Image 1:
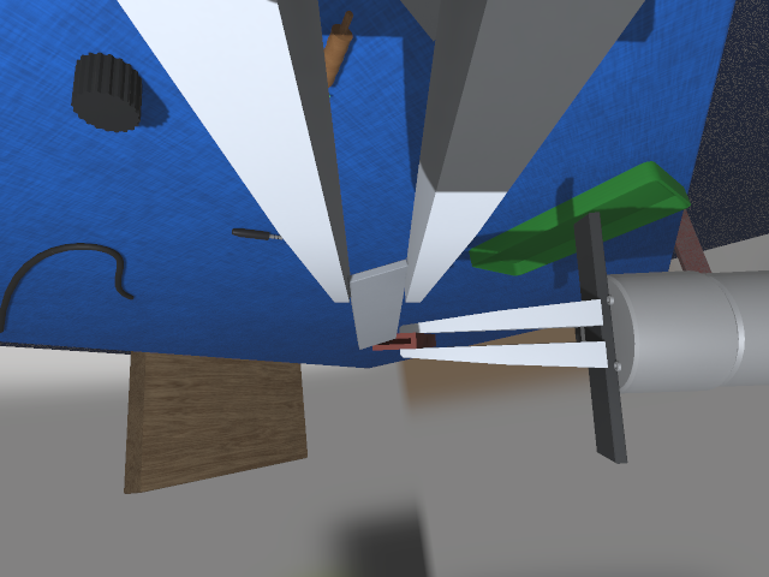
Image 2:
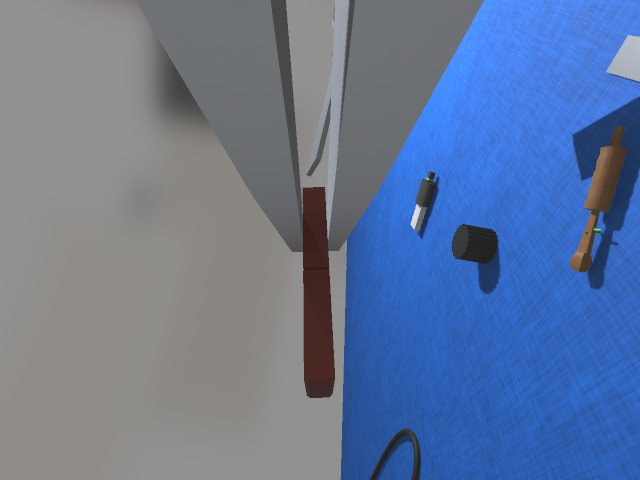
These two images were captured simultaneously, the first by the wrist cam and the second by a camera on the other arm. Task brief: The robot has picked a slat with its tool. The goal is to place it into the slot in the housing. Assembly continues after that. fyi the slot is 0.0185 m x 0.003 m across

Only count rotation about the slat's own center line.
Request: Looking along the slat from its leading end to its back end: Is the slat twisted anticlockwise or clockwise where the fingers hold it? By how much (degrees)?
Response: 18 degrees clockwise
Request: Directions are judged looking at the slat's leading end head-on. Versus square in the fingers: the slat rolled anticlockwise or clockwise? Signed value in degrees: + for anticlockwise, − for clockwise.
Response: -18
